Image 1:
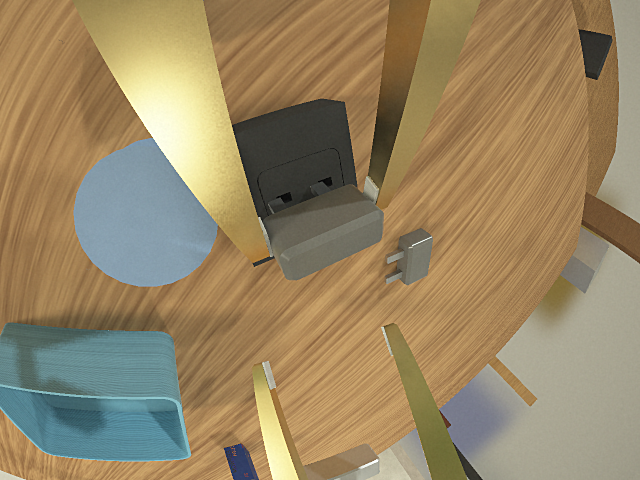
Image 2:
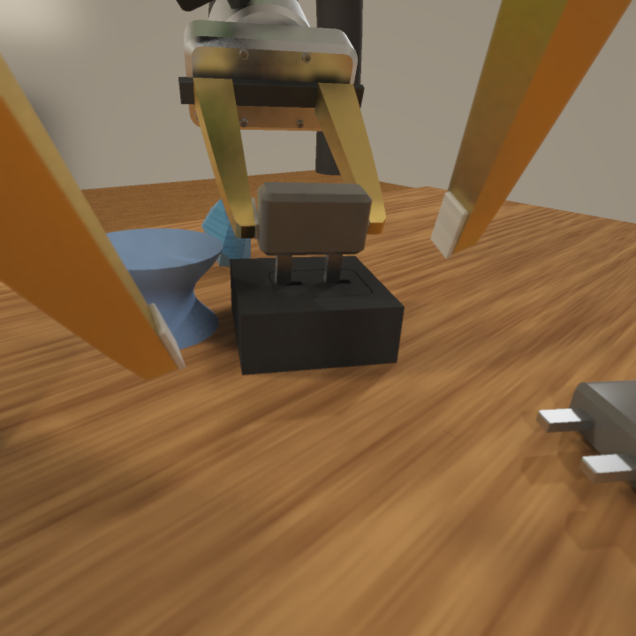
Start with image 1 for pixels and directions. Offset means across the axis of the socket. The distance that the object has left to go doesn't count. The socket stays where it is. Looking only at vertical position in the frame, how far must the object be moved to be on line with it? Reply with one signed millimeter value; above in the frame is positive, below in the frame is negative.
+0.8 mm
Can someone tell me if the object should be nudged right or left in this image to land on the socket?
It should be nudged right.
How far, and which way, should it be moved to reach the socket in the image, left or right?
5.1 mm right
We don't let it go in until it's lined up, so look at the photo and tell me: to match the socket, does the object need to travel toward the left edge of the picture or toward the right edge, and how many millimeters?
Toward the right edge, 5.1 mm
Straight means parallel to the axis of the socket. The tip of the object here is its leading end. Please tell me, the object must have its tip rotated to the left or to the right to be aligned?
To the right.
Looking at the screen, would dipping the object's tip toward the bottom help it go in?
Yes
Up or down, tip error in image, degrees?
Up 8.9°
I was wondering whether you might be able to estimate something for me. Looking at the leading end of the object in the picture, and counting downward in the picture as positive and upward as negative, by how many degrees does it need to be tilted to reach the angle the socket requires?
+8.9°
